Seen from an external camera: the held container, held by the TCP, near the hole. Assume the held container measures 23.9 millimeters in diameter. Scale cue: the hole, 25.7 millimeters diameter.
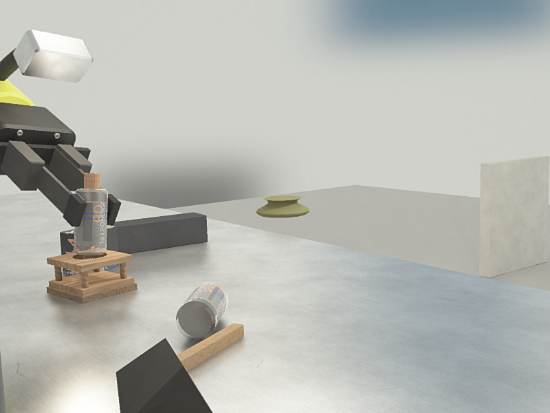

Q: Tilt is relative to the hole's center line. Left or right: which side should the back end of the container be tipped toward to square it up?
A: Left

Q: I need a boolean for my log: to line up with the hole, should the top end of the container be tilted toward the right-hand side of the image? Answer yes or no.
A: no

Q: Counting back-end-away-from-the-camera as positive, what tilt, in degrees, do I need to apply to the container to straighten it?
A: -4.5 degrees

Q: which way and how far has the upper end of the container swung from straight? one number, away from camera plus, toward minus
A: +4.5°

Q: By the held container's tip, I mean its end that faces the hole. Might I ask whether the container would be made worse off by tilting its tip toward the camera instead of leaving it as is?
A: Yes
